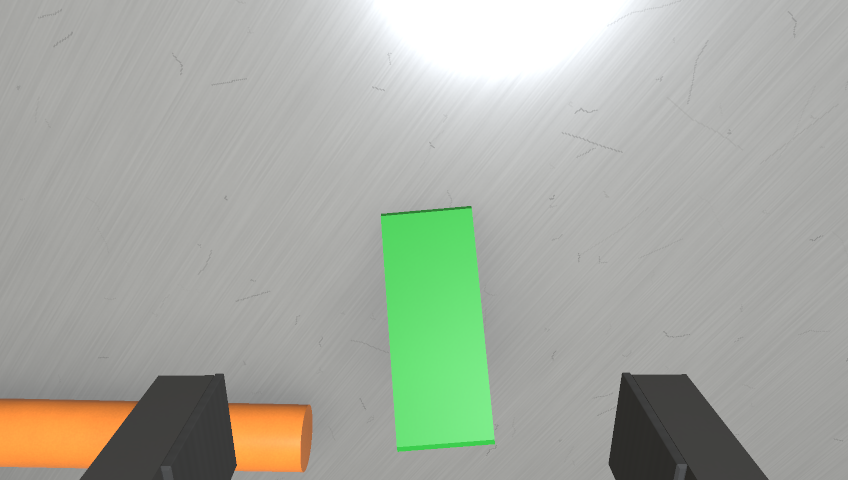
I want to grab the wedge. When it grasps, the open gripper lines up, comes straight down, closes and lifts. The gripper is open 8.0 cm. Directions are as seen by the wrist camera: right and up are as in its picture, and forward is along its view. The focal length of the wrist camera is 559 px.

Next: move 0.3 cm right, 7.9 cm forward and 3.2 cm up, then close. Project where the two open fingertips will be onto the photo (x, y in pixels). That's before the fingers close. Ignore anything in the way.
(318, 256) and (547, 256)

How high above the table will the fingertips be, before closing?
2.0 cm

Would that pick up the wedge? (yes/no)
no
